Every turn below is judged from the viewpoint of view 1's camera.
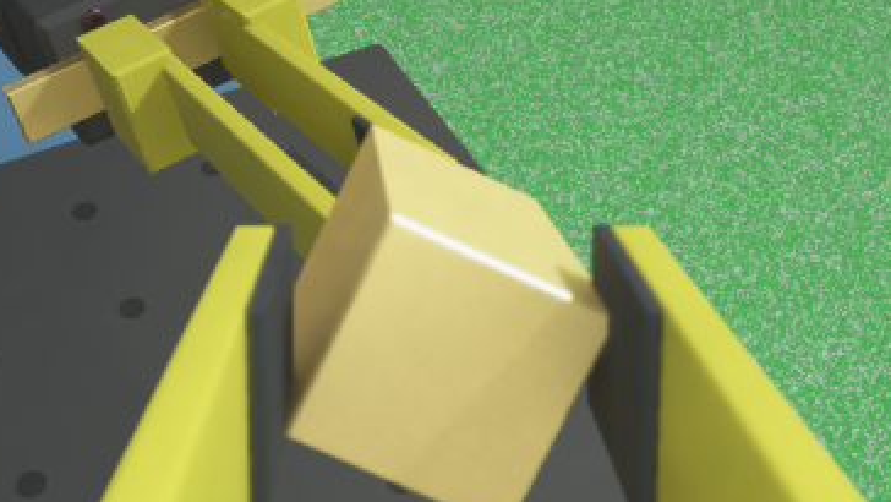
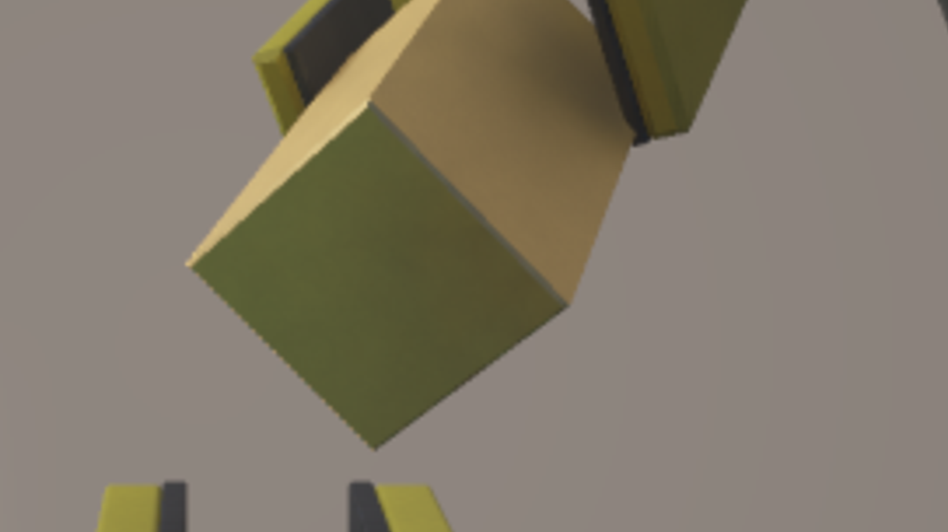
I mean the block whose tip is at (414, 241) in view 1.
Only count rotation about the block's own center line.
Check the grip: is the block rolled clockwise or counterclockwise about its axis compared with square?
clockwise

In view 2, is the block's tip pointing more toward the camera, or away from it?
toward

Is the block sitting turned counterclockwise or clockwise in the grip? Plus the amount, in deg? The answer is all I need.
26° clockwise
